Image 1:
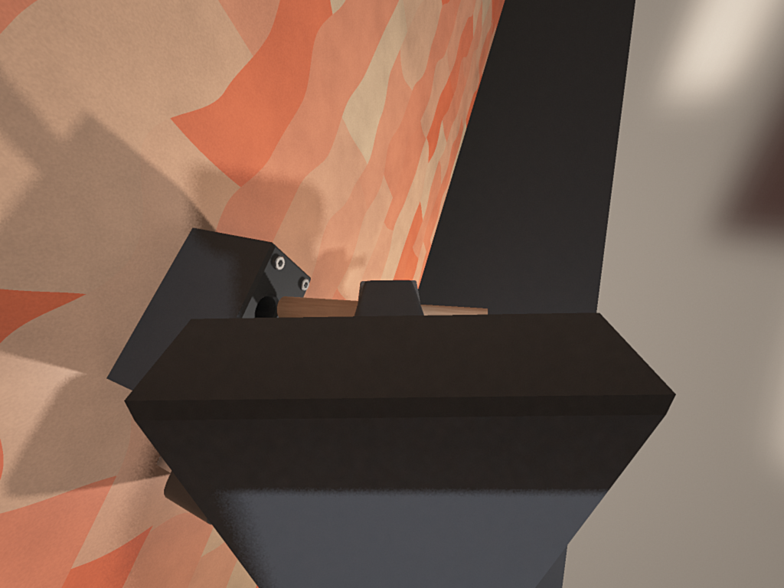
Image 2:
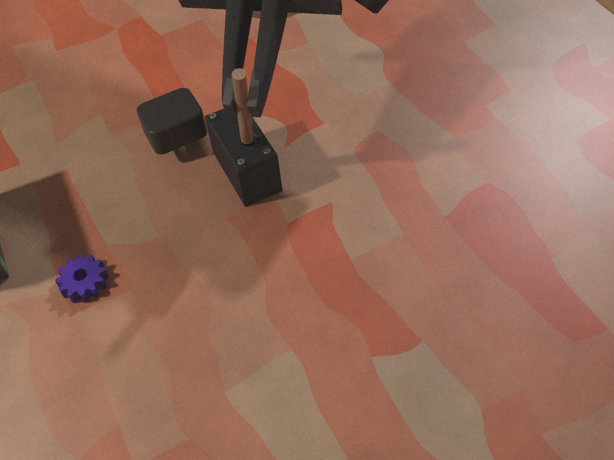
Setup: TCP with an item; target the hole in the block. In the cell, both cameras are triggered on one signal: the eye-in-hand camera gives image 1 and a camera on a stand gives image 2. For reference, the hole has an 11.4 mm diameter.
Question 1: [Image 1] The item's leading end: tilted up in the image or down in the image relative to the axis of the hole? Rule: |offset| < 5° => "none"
Down

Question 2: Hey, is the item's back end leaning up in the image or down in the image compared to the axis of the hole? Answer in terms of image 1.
Up

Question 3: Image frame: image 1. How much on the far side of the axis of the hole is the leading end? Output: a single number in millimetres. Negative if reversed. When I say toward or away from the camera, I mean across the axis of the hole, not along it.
3

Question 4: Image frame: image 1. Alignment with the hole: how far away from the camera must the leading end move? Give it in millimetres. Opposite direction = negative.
-3

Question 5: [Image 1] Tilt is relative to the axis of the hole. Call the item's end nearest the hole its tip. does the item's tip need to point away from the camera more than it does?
yes

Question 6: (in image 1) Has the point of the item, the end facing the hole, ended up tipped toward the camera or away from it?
Toward the camera
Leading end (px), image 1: (284, 308)
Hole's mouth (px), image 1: (267, 311)
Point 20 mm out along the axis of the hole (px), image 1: (311, 323)
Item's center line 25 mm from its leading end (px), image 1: (344, 312)
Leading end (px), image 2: (247, 139)
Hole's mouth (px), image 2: (249, 139)
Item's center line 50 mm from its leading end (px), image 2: (241, 97)
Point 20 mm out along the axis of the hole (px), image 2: (245, 120)
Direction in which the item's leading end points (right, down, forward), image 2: [0.01, 0.46, 0.89]
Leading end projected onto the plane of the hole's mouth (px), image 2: (248, 143)
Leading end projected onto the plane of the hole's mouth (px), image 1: (274, 305)

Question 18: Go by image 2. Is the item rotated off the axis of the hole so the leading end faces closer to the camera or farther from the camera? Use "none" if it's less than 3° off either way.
Farther

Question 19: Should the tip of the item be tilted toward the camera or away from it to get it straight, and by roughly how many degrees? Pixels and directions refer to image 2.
Toward the camera, 10°
